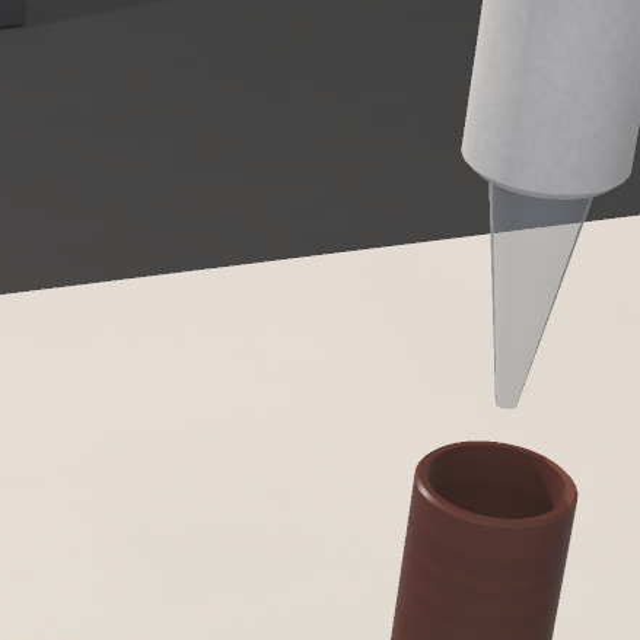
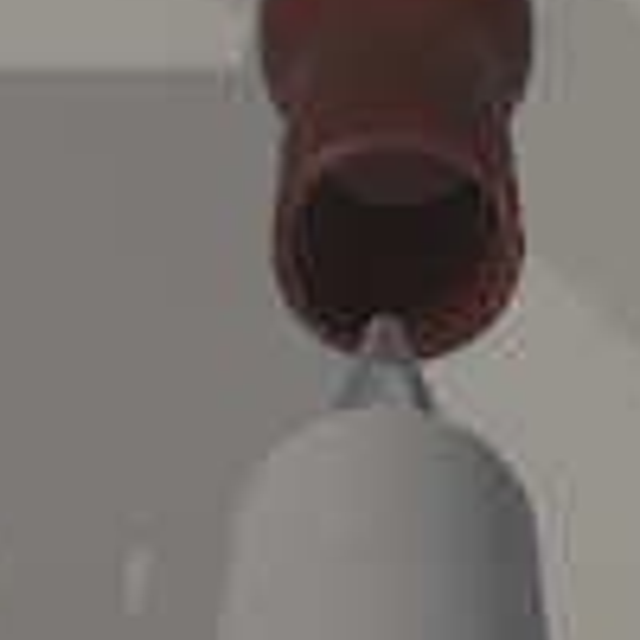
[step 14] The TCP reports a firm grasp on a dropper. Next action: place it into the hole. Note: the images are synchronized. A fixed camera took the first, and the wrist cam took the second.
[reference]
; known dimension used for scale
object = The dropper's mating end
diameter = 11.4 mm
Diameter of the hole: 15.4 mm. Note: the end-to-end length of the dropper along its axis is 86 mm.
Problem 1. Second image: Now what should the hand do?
It's lined up and straight, so push it straight in.
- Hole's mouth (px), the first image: (496, 481)
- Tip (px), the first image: (506, 403)
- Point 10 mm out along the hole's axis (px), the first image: (508, 403)
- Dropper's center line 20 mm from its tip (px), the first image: (532, 239)
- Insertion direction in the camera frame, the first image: [-0.03, 0.87, 0.49]
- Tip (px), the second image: (385, 331)
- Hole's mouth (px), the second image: (397, 250)
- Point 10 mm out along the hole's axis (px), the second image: (397, 307)
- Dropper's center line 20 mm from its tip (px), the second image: (384, 469)
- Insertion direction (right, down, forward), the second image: [0.00, -0.29, 0.96]
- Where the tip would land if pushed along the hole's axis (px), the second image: (385, 268)
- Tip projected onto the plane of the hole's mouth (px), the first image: (492, 487)
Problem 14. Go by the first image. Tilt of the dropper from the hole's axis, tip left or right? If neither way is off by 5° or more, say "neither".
neither
